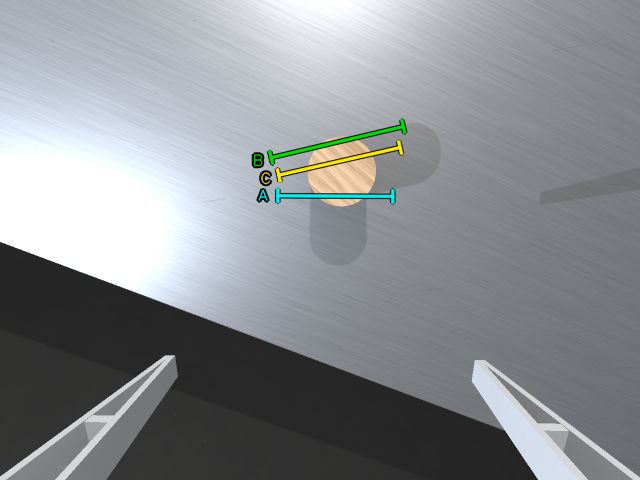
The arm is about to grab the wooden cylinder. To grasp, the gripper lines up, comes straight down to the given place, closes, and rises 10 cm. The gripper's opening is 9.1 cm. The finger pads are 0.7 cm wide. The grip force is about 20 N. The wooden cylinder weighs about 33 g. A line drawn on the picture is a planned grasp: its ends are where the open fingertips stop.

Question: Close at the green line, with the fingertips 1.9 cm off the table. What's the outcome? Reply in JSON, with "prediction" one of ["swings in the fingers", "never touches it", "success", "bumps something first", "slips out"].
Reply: {"prediction": "slips out"}
